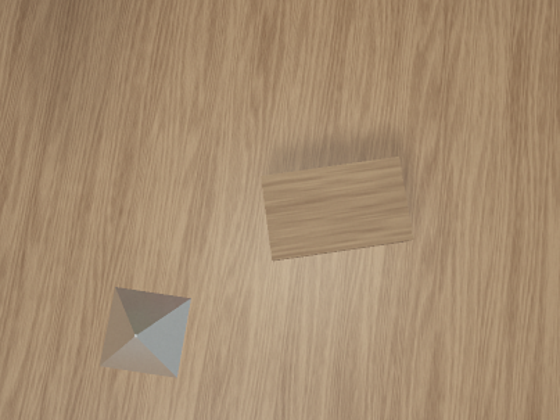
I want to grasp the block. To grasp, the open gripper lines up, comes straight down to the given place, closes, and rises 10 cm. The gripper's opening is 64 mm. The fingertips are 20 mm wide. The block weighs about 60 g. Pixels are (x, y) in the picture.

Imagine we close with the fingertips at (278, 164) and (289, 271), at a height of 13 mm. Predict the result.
It's held firmly, and lifts cleanly.
